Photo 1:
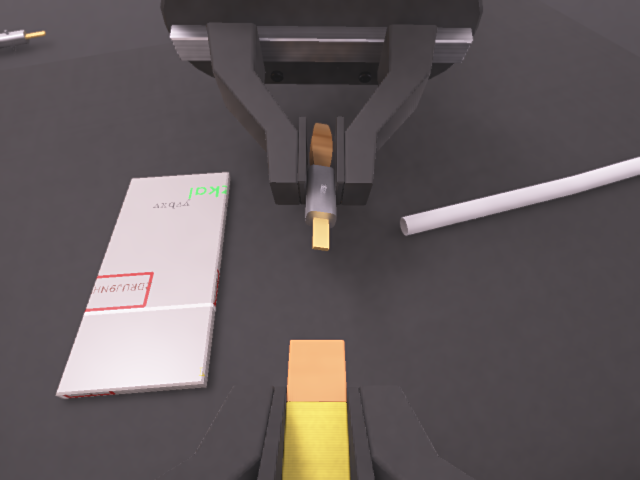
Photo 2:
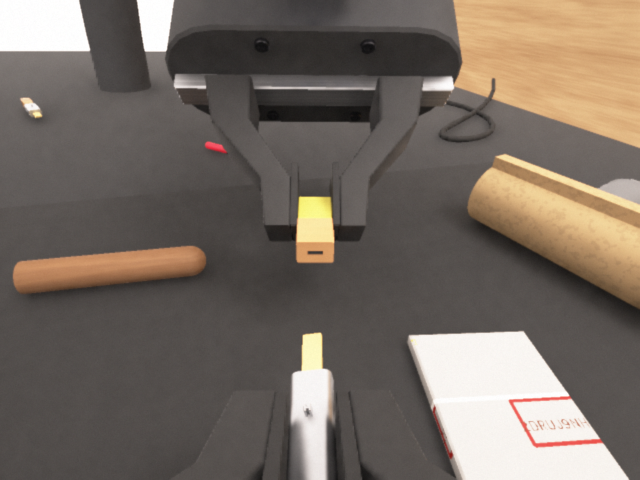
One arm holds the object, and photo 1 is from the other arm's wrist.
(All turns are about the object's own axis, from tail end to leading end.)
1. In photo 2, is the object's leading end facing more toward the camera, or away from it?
away
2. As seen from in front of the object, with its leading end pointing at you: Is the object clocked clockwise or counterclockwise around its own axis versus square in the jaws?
clockwise
